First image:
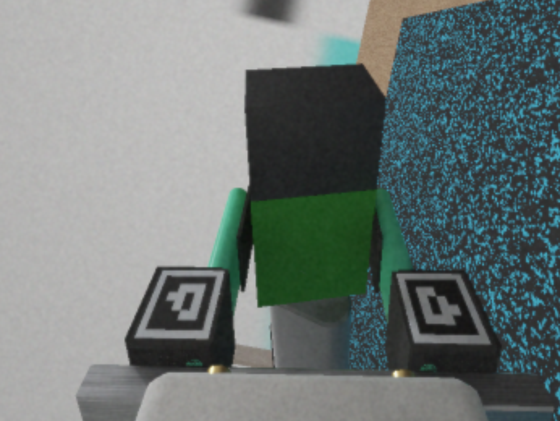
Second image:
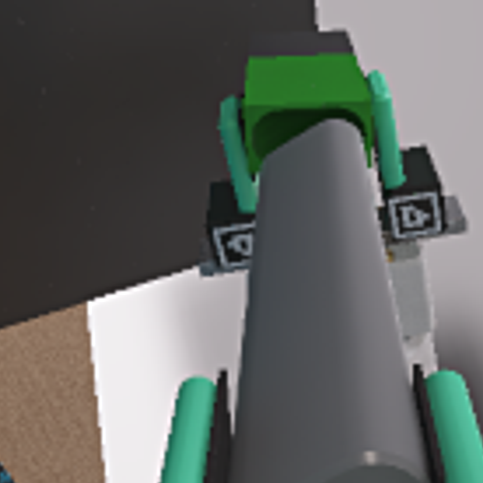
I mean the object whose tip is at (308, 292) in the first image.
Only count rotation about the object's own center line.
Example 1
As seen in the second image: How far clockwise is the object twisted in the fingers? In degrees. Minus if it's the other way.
-31
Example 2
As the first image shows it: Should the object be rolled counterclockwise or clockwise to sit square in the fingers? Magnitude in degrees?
Counterclockwise, 31°
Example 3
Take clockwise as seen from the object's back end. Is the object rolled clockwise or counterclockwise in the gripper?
Counterclockwise
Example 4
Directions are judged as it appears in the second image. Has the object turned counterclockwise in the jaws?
Yes
